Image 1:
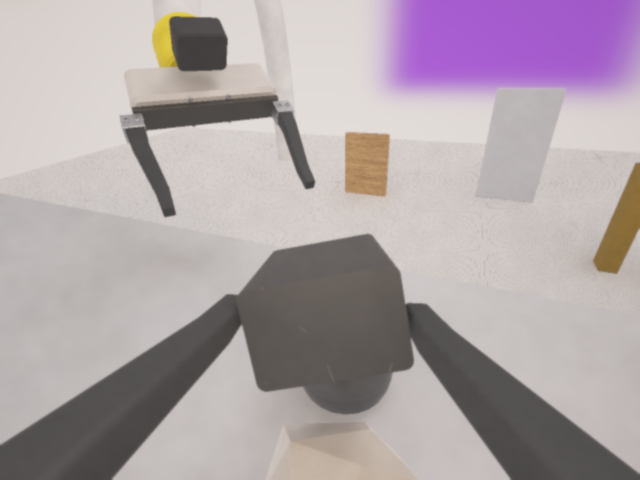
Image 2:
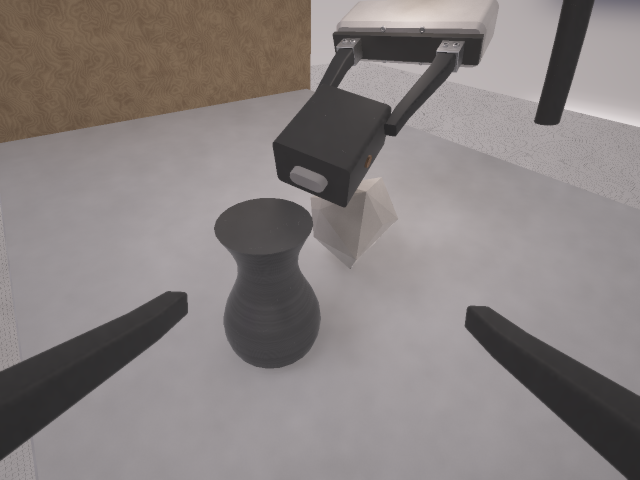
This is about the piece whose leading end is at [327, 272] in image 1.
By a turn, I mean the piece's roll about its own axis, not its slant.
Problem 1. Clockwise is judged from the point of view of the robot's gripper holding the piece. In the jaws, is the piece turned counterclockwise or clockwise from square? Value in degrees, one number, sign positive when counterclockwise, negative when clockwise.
13
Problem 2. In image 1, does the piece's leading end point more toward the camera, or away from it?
away
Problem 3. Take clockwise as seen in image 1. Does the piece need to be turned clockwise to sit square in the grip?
yes
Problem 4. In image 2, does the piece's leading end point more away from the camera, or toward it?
toward
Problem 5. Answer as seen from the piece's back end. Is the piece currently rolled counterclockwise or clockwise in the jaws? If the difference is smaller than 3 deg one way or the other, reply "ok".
counterclockwise
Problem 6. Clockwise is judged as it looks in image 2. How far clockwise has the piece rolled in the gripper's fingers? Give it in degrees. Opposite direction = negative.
13
